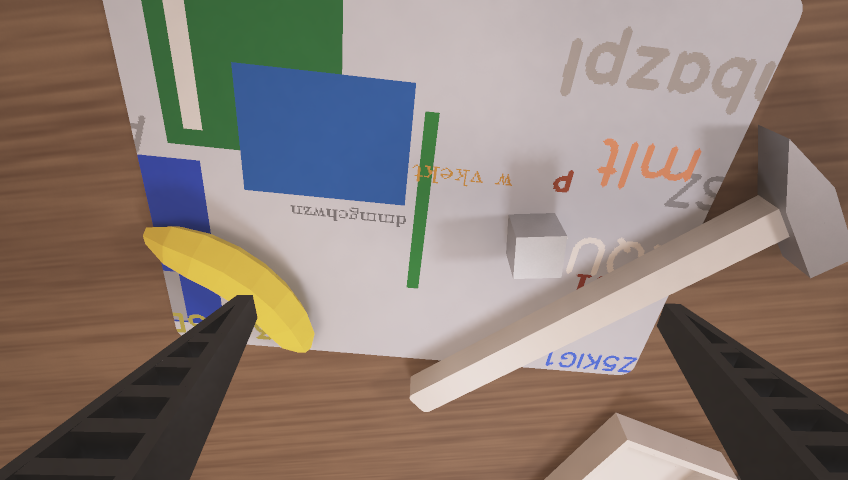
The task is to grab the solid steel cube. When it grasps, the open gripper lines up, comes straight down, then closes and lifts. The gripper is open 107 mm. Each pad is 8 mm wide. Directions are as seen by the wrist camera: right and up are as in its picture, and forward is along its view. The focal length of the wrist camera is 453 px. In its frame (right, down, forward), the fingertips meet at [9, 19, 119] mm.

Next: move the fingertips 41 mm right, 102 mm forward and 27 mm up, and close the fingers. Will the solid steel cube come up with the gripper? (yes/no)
yes

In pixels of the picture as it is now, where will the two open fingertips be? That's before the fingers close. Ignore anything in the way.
[418, 219] and [636, 224]

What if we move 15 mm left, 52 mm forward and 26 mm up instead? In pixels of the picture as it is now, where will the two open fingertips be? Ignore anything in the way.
[266, 218] and [549, 224]

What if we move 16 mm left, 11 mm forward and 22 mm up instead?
[214, 224] and [585, 232]

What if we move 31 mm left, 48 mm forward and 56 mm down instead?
[218, 439] and [509, 444]

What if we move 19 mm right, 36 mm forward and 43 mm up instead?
[349, 166] and [661, 173]

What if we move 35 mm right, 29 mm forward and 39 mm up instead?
[395, 173] and [722, 180]

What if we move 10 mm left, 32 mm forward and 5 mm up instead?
[262, 278] and [581, 285]
